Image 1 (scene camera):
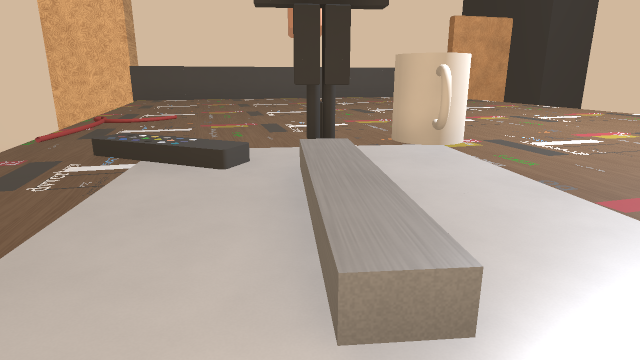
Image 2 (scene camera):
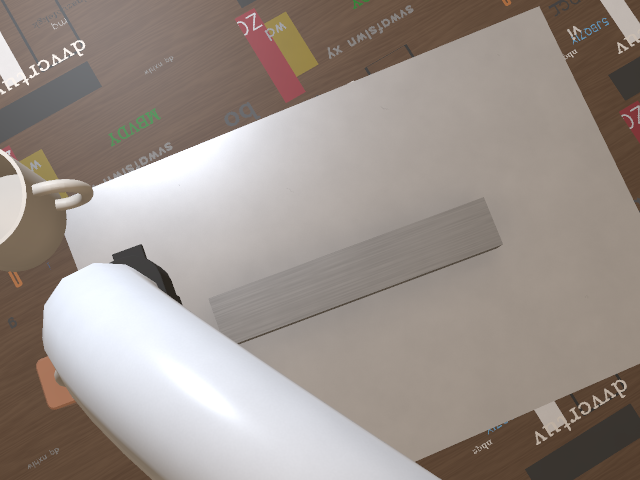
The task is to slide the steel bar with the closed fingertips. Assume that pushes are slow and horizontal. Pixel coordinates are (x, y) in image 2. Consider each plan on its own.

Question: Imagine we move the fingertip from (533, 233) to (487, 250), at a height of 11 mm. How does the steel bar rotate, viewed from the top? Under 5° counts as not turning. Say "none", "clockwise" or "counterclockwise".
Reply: none

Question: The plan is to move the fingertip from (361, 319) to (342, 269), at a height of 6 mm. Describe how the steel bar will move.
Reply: It slides, and turns clockwise by about 15° (seen from above).

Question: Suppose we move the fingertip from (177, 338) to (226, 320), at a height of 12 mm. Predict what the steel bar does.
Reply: It slides along with almost no turn.

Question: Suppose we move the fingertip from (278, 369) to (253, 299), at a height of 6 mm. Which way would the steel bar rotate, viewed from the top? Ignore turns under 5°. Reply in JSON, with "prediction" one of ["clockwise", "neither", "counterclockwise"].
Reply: {"prediction": "clockwise"}

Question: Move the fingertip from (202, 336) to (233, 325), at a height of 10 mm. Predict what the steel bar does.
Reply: It slides along with almost no turn.

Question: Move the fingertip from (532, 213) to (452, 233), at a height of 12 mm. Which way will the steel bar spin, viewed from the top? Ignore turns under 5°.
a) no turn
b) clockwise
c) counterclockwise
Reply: a

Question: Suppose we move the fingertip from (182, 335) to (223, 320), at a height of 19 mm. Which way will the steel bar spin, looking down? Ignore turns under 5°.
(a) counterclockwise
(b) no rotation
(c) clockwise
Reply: b
